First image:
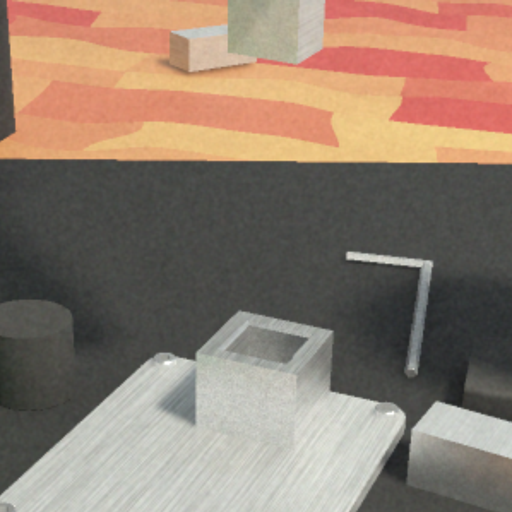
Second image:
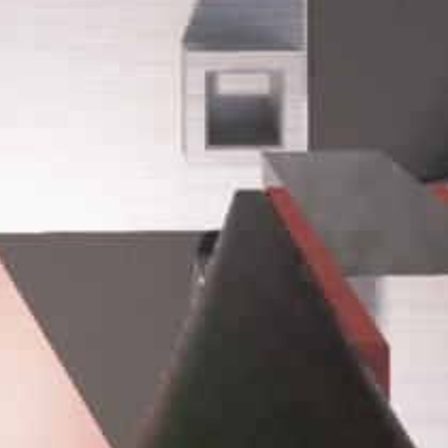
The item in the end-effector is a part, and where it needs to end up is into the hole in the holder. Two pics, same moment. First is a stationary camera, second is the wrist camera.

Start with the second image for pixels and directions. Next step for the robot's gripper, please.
It's lined up and straight, so slide it straight in.
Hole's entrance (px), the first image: (266, 341)
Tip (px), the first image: (276, 50)
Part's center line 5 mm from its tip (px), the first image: (276, 28)
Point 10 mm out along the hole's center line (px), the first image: (267, 307)
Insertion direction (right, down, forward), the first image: [-0.10, 0.86, 0.50]
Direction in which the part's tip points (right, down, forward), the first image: [-0.10, 0.86, 0.50]
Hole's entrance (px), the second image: (244, 109)
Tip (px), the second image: (320, 210)
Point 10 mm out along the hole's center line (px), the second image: (251, 118)
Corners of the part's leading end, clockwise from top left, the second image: (260, 151), (379, 150), (379, 268), (261, 270)
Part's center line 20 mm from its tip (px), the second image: (359, 263)
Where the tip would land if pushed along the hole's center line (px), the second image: (244, 110)
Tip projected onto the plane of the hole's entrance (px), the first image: (266, 341)
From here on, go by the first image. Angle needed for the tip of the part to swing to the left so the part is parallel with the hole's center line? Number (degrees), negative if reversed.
0.1
